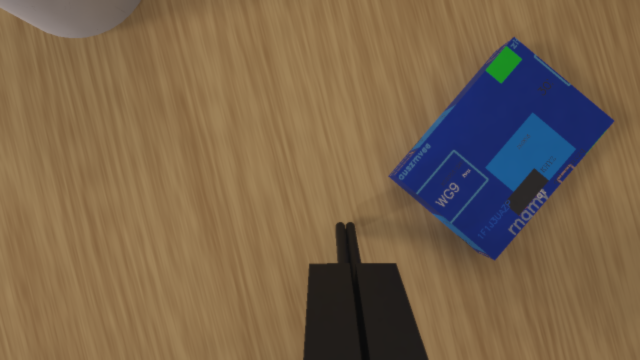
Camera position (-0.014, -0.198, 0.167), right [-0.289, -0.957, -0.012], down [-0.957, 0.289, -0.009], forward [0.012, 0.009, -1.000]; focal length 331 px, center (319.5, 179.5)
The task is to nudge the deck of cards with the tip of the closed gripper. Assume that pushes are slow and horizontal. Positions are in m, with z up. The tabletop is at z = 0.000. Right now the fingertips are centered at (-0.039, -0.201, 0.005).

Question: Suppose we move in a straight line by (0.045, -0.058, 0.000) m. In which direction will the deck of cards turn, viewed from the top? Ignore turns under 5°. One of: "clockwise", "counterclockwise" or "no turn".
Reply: clockwise

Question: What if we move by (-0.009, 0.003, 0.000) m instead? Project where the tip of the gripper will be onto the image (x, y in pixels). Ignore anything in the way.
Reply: (343, 249)

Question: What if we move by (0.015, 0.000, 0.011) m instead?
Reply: (336, 200)

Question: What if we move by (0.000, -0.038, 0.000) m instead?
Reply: (419, 206)

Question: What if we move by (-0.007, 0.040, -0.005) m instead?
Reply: (272, 263)
